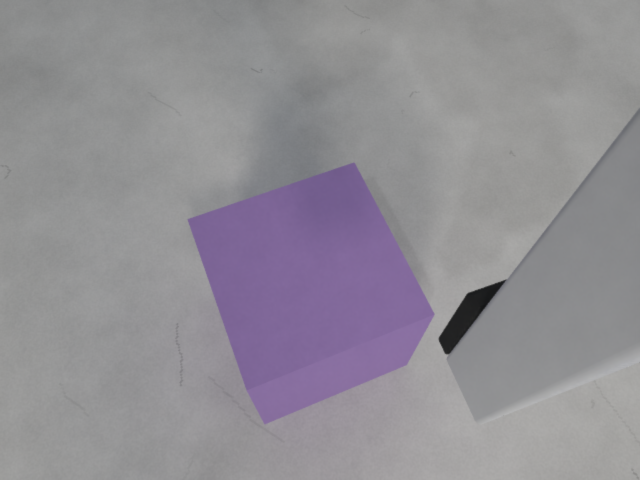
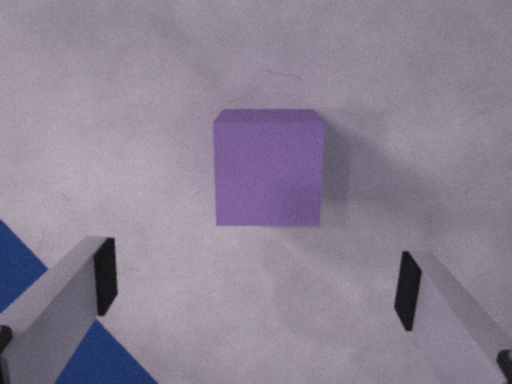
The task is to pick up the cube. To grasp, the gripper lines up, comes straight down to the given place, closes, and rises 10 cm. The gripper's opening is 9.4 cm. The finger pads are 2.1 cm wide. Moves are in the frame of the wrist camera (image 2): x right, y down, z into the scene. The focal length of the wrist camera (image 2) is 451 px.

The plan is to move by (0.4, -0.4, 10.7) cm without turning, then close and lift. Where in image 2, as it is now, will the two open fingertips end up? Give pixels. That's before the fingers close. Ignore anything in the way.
(182, 227) and (346, 235)

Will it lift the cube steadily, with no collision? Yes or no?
No
